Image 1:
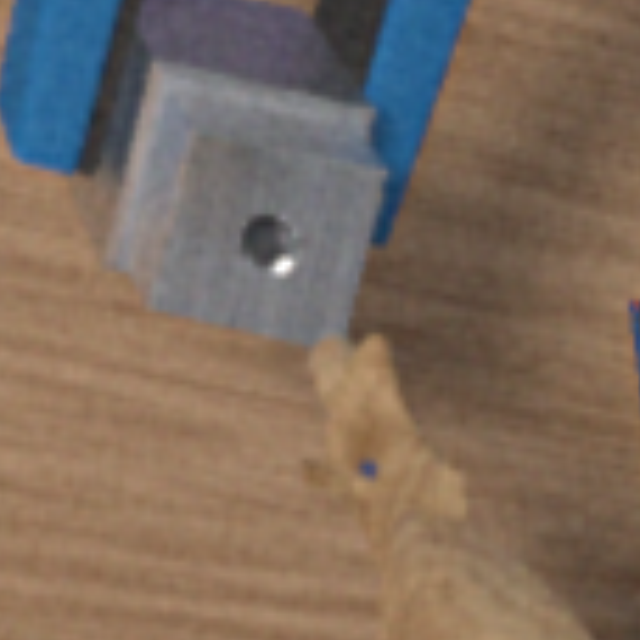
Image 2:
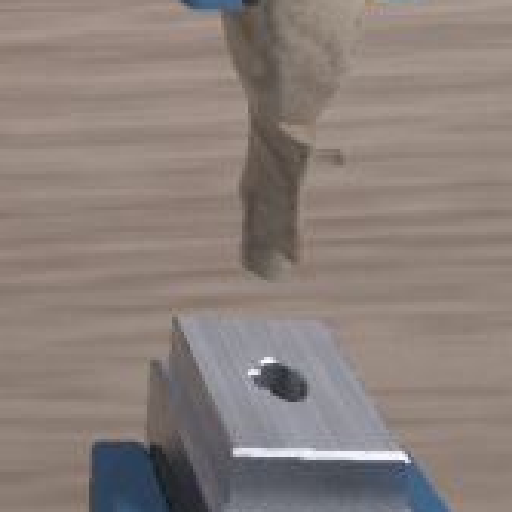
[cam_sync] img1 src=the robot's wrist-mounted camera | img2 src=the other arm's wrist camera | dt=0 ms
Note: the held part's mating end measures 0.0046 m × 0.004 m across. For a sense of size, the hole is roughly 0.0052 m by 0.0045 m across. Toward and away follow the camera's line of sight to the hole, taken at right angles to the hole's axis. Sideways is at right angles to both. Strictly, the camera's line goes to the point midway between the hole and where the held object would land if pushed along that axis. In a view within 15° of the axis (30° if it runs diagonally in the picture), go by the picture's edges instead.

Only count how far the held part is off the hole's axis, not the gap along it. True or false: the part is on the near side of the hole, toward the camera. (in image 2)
False

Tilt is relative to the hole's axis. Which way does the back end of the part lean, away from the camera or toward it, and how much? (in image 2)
Away from the camera, 2.3 degrees.

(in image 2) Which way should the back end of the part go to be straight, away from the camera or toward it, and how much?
Toward the camera, 2.3 degrees.

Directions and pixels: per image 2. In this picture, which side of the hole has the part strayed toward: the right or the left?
It has strayed toward the left.

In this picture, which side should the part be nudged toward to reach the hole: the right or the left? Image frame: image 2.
It should be nudged toward the right.
